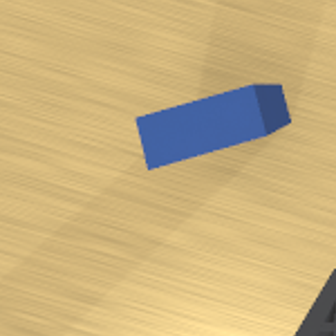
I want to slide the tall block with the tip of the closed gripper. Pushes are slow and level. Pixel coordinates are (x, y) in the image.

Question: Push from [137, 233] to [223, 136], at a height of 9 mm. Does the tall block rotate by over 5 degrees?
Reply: Yes
